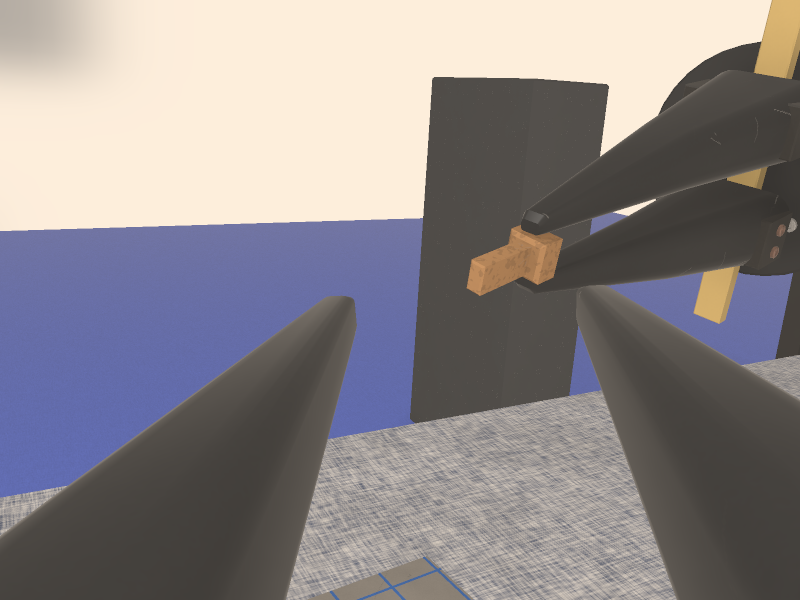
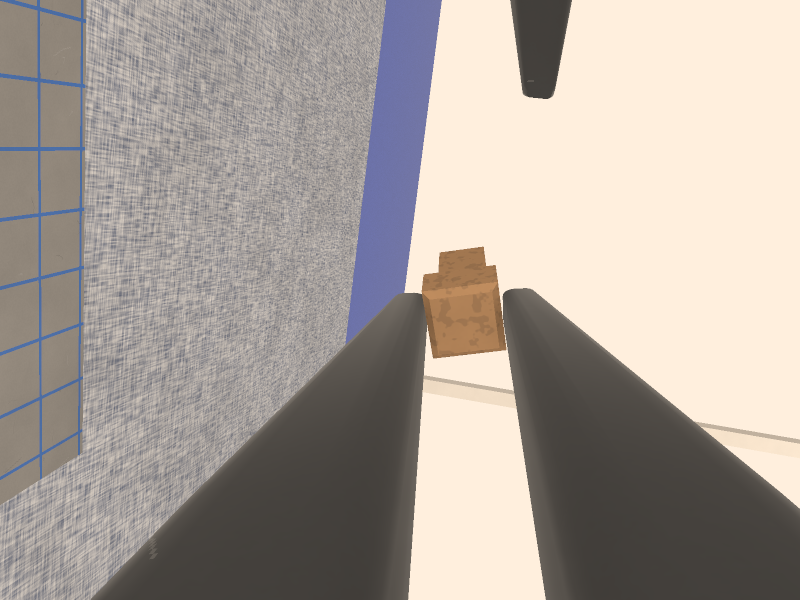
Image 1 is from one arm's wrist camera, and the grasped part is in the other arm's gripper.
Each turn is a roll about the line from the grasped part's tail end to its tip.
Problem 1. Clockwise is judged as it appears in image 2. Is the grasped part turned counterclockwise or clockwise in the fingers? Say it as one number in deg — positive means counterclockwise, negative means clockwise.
6

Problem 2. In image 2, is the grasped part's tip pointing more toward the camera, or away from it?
away
